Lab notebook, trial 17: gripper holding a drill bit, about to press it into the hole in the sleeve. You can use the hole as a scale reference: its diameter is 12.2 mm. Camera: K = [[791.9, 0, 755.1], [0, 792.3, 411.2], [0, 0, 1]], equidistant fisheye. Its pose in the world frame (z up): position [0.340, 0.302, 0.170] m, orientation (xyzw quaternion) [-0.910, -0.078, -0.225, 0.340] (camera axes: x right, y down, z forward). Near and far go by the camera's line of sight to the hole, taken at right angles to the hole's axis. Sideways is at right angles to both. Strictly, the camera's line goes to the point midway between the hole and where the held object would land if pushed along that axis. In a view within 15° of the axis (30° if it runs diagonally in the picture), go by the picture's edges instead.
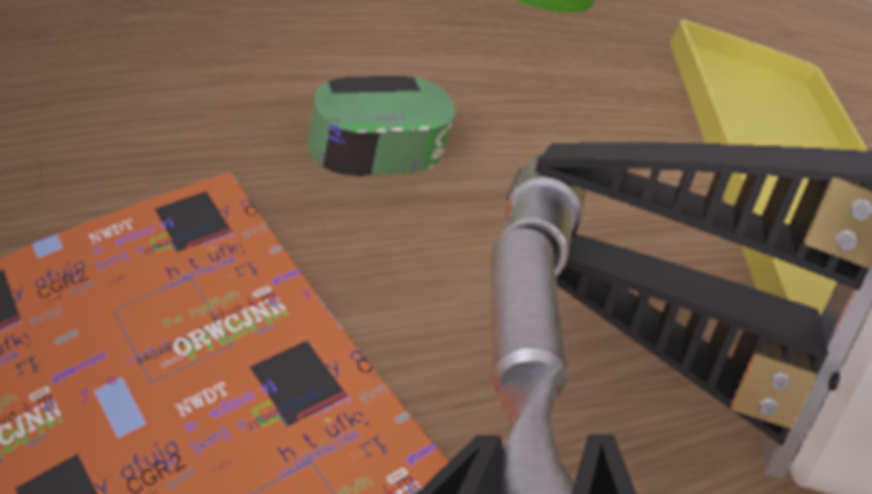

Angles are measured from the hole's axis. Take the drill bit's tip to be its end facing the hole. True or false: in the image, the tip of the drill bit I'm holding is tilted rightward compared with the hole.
False
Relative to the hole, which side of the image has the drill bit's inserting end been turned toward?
Left
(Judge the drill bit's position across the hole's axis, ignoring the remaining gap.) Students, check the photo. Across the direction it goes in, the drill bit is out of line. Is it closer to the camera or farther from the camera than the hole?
Closer
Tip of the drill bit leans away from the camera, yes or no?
No
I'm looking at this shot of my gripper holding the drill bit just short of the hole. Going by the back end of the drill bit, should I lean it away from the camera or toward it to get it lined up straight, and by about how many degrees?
Toward the camera, 6.9°
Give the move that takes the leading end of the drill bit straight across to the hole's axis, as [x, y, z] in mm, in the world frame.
[2.4, -1.3, -4.5]
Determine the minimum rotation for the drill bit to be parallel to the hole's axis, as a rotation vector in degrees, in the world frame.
[-6, -3, -11]
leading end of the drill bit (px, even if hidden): (521, 252)
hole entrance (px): (532, 253)
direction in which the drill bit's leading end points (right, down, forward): [-0.26, -0.69, 0.67]
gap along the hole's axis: 1.14 cm
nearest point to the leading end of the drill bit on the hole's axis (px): (525, 276)
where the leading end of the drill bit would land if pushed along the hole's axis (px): (528, 230)
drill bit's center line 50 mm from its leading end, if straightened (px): (479, 397)
